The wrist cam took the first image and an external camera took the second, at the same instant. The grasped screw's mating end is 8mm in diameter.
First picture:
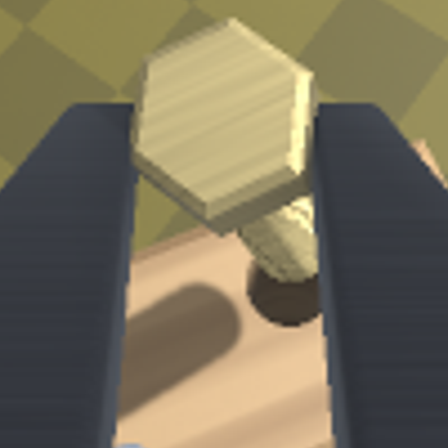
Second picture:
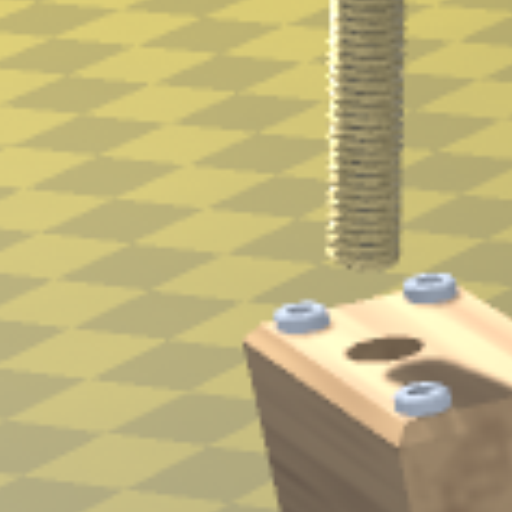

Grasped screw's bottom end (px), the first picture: [292, 239]
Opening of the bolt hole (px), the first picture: [288, 282]
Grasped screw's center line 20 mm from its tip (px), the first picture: [266, 195]
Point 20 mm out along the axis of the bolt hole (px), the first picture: [295, 199]
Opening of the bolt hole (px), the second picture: [384, 349]
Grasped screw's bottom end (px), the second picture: [364, 256]
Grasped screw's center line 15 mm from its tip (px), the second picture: [365, 129]
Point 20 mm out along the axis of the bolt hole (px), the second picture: [348, 173]
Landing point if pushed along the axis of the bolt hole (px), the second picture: [383, 349]
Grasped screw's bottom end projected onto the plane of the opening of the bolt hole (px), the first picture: [289, 281]

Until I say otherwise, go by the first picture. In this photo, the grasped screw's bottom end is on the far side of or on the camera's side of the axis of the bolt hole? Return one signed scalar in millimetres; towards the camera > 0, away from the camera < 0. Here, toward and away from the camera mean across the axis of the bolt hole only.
-0.1

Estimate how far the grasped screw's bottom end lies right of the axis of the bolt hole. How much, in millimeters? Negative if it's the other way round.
0.0

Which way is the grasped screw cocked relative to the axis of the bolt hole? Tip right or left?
Right

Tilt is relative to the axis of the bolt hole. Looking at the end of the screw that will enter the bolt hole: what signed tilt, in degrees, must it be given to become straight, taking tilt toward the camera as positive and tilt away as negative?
12.7°

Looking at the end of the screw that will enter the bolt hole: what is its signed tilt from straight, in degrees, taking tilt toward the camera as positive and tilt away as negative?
-12.7°
